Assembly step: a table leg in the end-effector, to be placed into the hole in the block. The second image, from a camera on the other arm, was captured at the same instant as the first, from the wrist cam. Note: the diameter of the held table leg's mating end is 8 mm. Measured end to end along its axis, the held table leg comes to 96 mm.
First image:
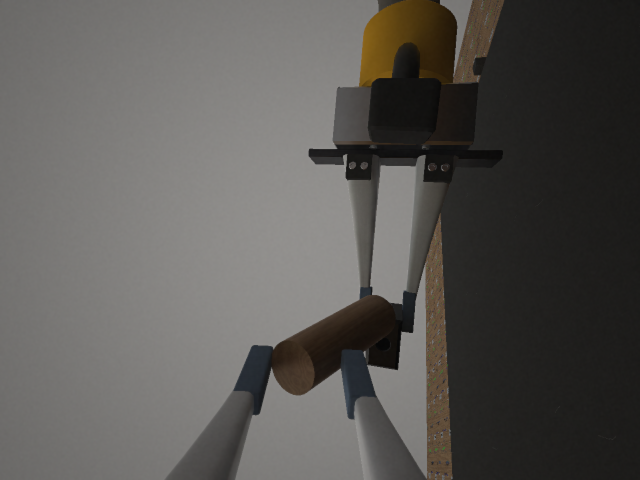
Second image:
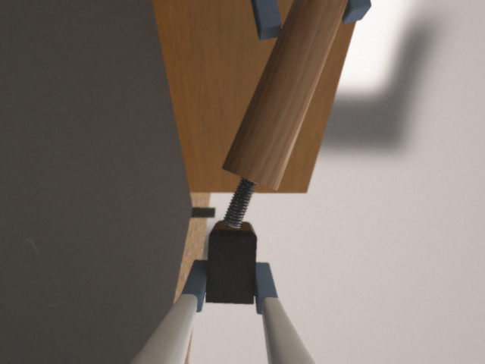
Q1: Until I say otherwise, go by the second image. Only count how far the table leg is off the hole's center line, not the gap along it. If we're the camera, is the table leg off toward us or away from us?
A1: toward us
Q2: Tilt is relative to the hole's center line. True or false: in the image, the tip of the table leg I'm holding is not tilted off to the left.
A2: False
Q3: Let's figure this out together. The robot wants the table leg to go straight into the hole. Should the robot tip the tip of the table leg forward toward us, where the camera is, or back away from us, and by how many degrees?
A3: Forward toward us, 5 degrees.
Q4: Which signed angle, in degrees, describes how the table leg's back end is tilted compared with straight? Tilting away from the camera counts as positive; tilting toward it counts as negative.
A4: -5°
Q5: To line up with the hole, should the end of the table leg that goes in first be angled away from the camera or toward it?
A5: toward
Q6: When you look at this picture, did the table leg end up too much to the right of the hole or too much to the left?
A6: left
